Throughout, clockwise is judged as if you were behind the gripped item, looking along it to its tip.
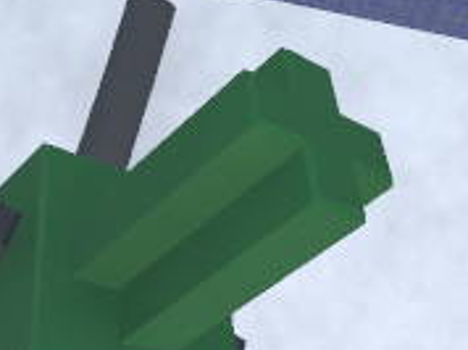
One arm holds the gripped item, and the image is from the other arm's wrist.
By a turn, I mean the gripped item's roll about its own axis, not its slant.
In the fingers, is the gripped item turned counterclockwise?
No
